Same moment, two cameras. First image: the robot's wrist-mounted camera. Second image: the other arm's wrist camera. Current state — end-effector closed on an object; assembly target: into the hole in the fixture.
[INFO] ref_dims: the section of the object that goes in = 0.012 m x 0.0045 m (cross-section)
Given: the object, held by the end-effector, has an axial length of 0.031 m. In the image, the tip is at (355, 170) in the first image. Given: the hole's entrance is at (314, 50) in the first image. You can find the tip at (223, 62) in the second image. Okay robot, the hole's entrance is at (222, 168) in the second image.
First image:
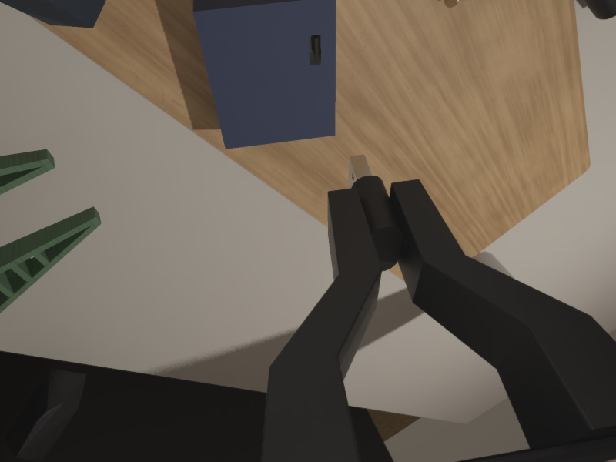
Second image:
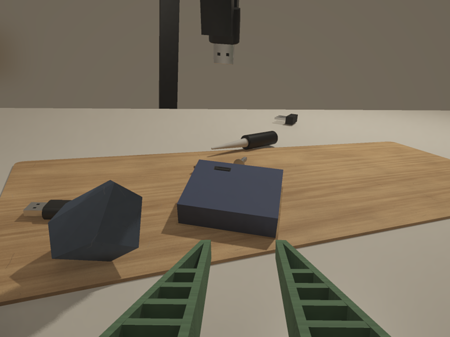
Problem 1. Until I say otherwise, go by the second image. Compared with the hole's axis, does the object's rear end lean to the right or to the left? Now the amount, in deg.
0°

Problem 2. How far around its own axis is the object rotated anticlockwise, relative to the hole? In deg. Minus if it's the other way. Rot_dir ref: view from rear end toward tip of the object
0
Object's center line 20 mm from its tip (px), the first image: (372, 219)
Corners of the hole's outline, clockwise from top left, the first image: (308, 36), (320, 34), (321, 64), (309, 65)
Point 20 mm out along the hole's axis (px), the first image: (323, 74)
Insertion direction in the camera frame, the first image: [-0.14, -0.74, 0.65]
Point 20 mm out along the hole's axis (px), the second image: (222, 144)
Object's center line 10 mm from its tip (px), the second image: (224, 45)
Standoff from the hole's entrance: 77 mm
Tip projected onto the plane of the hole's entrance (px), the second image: (222, 168)
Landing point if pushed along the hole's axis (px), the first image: (314, 50)
